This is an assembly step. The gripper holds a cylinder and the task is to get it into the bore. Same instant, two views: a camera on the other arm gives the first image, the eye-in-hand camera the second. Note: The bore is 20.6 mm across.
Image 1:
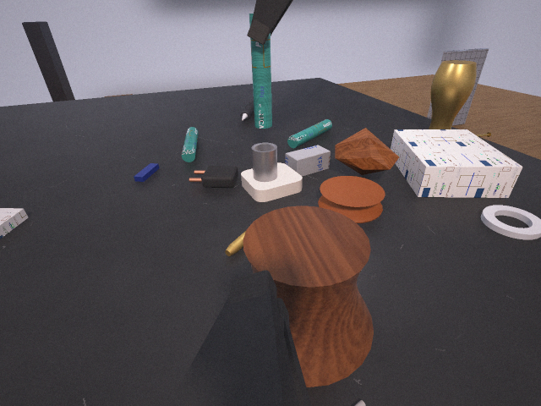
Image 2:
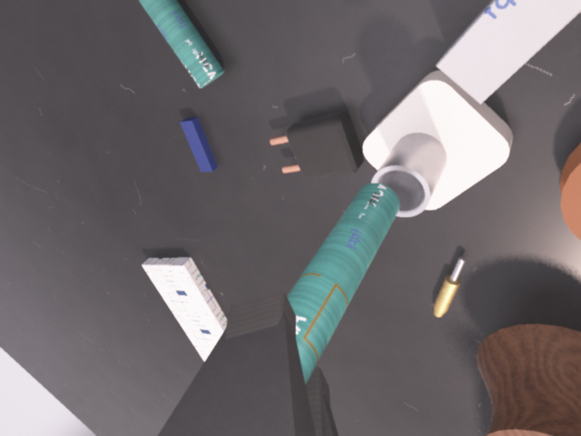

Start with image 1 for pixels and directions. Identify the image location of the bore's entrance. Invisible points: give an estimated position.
[264, 147]

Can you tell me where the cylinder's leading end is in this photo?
[263, 125]

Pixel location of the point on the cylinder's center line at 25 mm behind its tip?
[262, 100]

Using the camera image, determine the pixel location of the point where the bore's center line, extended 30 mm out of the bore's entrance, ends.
[263, 117]

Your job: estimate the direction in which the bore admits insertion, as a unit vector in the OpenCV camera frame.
[0.03, 0.84, 0.54]

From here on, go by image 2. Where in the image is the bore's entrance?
[399, 192]

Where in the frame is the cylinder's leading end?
[378, 201]

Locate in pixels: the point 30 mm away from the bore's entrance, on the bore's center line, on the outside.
[377, 232]

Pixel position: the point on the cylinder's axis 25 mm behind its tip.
[355, 239]

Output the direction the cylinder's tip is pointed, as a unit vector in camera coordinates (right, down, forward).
[0.46, -0.55, 0.69]

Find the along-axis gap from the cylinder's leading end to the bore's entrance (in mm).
20

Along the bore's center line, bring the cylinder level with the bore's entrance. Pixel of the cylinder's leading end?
[393, 177]

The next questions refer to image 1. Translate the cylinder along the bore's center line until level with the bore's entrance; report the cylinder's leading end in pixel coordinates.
[264, 144]

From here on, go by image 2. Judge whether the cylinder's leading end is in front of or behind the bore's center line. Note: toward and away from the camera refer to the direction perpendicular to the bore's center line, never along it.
in front

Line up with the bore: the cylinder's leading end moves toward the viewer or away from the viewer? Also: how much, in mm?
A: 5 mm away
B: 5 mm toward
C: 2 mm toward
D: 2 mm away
A

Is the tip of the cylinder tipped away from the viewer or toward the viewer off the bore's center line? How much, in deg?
0 degrees

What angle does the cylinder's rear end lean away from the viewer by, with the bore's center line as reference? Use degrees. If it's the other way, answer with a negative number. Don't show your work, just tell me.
0

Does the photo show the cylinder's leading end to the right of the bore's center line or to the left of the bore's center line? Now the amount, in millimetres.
6 mm left
